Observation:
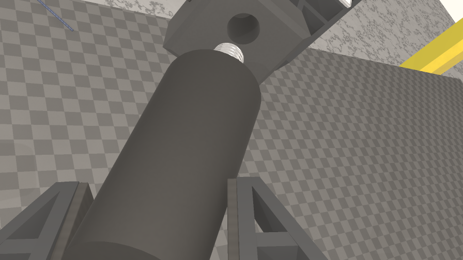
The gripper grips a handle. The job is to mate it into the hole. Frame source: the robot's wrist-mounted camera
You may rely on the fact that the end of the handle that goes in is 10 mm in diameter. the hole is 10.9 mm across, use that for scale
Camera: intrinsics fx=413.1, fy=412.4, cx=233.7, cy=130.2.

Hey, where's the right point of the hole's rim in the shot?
x=260, y=28

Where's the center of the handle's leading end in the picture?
x=228, y=56

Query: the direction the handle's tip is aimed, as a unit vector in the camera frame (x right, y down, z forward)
[0.19, -0.60, 0.77]

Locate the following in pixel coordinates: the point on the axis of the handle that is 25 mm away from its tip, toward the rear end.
x=208, y=101

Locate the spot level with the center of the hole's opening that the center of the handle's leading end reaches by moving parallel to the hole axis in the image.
x=227, y=39

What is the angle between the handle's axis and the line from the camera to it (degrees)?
30

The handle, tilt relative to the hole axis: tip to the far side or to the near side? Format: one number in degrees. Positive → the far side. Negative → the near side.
1

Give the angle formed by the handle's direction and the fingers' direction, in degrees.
12

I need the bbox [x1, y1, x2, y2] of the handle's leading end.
[213, 42, 243, 70]

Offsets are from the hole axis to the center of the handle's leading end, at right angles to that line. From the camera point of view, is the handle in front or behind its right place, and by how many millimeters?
Behind, 3 mm

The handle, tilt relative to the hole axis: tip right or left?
right

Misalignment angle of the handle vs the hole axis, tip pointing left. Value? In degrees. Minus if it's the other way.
-12

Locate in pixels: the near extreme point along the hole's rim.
x=242, y=13
